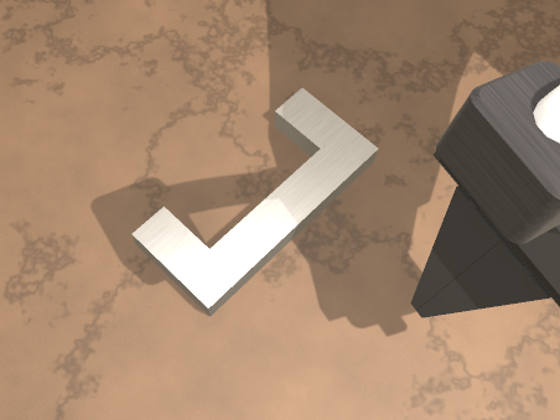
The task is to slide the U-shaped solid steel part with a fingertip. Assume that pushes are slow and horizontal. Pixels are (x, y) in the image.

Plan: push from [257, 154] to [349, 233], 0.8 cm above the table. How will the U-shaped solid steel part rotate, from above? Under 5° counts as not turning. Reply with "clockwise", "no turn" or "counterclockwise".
clockwise
